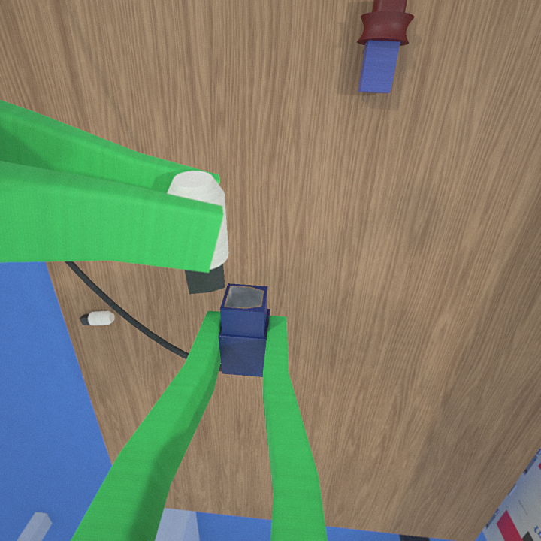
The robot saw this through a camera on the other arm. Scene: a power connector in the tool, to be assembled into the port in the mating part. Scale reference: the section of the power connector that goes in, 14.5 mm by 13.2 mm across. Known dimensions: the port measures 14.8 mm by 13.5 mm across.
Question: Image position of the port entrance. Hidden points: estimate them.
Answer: (244, 297)
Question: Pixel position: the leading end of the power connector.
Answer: (207, 282)
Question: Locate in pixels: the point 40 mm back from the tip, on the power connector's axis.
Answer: (195, 195)
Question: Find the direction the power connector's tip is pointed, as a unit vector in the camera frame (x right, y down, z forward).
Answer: [-0.03, 0.76, 0.65]
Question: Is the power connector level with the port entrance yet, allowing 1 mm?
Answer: no
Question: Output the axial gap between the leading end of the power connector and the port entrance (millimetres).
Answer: 9.1 mm
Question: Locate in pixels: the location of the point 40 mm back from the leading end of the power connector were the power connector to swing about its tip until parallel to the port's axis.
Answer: (196, 191)
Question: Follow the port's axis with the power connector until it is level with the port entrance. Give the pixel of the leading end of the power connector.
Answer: (209, 298)
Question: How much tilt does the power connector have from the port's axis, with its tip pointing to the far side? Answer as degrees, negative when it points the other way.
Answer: 4
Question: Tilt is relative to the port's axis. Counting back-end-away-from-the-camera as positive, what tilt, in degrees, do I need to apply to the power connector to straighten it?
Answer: 4 degrees
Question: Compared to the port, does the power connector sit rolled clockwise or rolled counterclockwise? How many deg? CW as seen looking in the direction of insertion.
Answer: counterclockwise, 14°
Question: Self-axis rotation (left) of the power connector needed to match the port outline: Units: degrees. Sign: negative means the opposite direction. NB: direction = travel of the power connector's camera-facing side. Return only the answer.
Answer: 14
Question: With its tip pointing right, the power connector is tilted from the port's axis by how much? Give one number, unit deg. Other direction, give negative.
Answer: 0
